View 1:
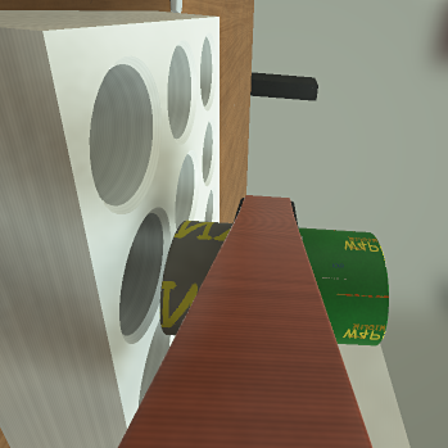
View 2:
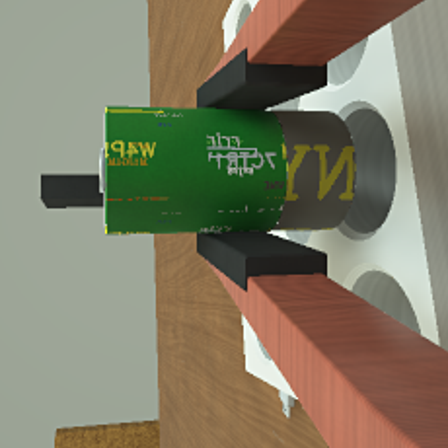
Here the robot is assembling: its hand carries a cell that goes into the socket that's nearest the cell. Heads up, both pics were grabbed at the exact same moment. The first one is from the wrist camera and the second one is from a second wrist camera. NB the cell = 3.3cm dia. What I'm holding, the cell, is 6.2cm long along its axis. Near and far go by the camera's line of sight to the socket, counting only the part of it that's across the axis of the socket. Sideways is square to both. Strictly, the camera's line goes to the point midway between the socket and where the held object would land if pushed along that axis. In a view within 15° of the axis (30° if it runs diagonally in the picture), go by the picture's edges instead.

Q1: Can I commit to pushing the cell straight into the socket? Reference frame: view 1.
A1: Yes. It's lined up and straight, so slide it straight in.
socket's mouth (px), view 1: (150, 270)
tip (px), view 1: (177, 274)
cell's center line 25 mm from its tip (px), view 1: (257, 278)
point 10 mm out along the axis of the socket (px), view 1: (182, 272)
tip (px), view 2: (325, 170)
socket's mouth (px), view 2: (353, 170)
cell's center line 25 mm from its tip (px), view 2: (239, 170)
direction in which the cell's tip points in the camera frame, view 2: [0.99, 0.00, 0.16]
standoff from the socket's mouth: 8.9 mm
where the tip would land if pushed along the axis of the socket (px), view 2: (355, 170)
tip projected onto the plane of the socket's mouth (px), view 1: (148, 272)
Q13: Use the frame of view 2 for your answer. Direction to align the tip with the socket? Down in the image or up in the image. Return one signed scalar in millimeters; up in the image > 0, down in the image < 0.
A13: 0.0
